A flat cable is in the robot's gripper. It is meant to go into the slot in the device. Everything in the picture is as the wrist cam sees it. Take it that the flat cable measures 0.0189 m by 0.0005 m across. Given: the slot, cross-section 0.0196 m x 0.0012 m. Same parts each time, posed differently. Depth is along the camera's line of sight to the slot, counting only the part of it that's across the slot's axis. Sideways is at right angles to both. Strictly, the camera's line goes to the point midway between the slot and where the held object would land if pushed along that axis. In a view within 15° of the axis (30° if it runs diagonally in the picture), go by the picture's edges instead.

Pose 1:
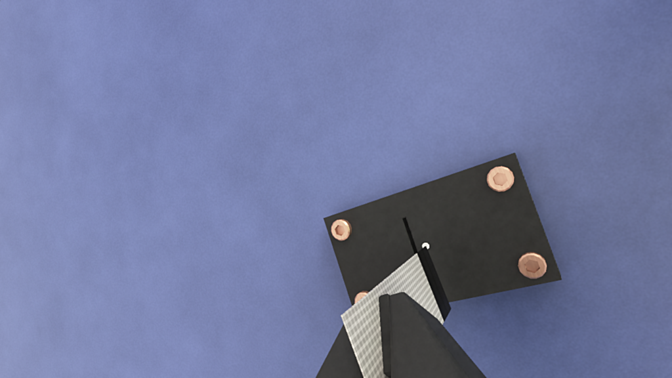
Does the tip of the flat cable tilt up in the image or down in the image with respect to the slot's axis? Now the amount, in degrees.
0°

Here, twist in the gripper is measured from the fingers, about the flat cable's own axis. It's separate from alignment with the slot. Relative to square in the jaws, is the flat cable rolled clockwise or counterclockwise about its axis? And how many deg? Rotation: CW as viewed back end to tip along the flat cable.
0°

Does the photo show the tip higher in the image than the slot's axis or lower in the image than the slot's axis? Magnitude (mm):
Lower, 6.7 mm
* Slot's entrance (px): [414, 249]
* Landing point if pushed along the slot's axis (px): [440, 274]
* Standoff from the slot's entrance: 3.4 mm

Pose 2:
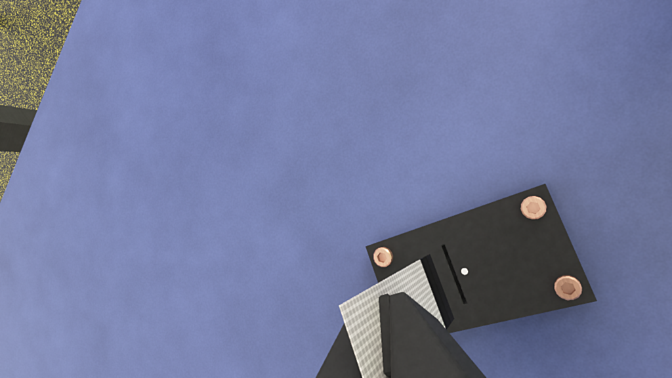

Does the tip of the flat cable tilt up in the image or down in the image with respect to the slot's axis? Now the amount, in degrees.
0°

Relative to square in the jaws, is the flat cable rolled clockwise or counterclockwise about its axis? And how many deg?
0°

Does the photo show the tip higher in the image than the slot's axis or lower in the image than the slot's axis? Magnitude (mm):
0.0 mm
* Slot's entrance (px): [453, 274]
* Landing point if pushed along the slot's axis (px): [453, 274]
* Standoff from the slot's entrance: 17.4 mm

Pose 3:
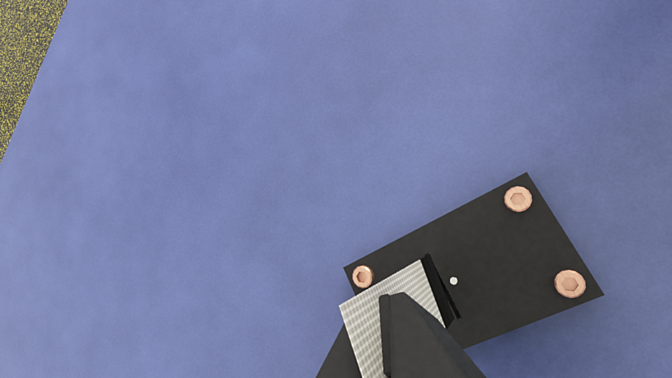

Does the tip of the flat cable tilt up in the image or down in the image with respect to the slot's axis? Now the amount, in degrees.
Up, 5°

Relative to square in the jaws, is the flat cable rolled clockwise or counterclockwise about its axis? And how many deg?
0°

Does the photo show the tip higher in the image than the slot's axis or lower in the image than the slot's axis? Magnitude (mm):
Higher, 0.1 mm
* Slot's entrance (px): [442, 285]
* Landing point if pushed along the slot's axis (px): [442, 285]

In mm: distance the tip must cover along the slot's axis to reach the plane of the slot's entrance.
Unclear when looking along the axis: probably 0 to 8 mm. A look from the side would settle it.

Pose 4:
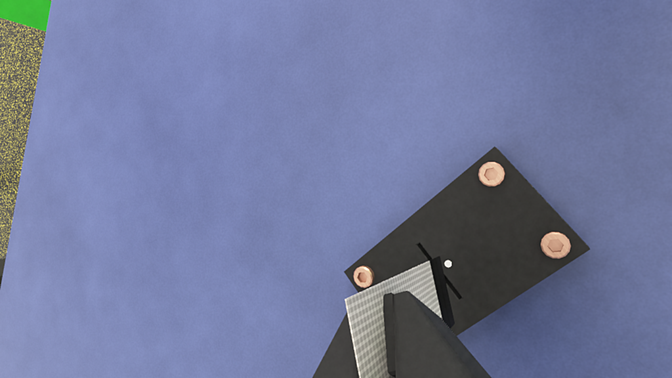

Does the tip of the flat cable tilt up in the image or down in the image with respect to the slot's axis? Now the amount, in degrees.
Down, 2°

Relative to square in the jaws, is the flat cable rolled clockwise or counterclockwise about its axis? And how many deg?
Clockwise, 8°

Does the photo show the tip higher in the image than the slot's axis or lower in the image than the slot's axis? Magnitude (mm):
Lower, 4.1 mm
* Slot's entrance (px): [438, 270]
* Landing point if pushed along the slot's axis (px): [450, 285]
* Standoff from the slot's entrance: 4.5 mm

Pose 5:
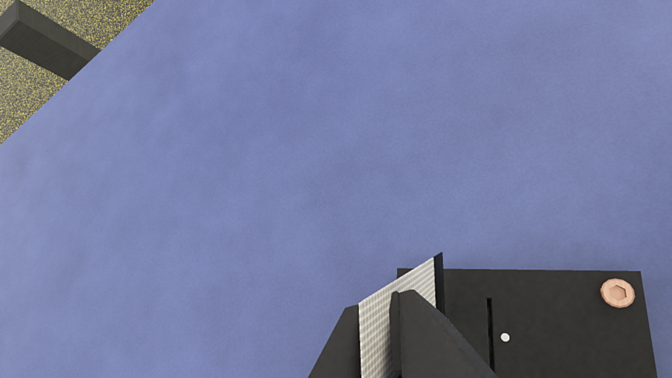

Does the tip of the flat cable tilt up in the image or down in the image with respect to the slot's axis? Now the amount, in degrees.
Up, 17°

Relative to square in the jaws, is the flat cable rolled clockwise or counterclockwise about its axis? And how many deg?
Clockwise, 19°

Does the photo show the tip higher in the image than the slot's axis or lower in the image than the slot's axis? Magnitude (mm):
Higher, 13.5 mm
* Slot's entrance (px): [490, 336]
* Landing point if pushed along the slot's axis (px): [445, 286]

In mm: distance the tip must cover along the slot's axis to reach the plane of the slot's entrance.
Unclear when looking along the axis: probably 0 to 10 mm. A look from the side would settle it.

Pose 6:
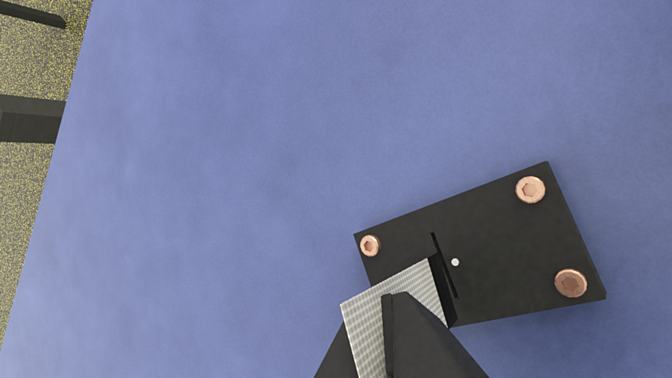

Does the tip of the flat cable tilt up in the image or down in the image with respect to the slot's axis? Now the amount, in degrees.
Down, 2°

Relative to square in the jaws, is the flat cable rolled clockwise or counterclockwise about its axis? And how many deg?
Clockwise, 4°

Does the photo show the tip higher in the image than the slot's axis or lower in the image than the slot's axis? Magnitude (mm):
Lower, 5.0 mm
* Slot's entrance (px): [443, 265]
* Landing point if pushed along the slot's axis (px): [449, 283]
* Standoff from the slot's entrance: 2.4 mm

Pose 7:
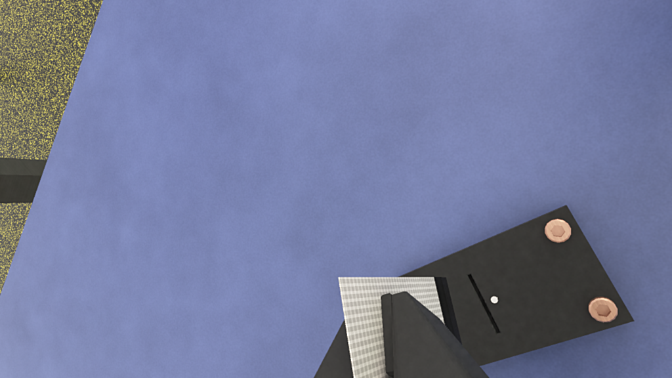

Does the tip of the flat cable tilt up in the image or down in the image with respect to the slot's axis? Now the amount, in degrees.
Down, 10°

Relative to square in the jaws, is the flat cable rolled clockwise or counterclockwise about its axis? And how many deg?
Clockwise, 4°

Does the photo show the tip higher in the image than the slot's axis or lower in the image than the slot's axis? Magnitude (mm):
Higher, 2.6 mm
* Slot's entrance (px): [483, 303]
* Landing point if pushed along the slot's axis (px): [467, 293]
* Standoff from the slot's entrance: 21.6 mm

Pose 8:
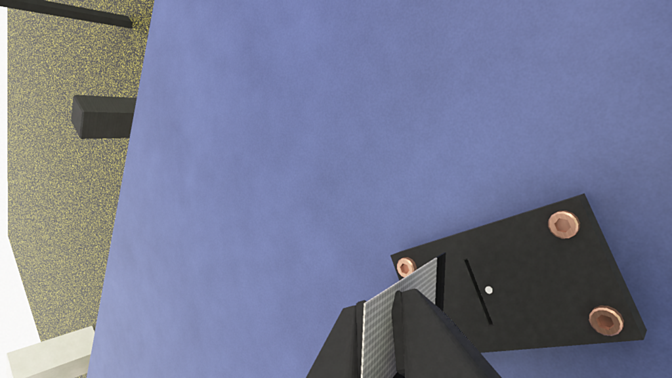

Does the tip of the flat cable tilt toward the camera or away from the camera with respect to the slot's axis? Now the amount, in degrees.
Away, 16°

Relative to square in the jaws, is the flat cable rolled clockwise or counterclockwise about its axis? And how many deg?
Clockwise, 24°

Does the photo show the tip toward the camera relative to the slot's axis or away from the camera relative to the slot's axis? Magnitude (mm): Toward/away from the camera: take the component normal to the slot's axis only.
Away, 1.7 mm
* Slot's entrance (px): [477, 291]
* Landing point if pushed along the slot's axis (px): [460, 275]
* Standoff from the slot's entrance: 10.4 mm
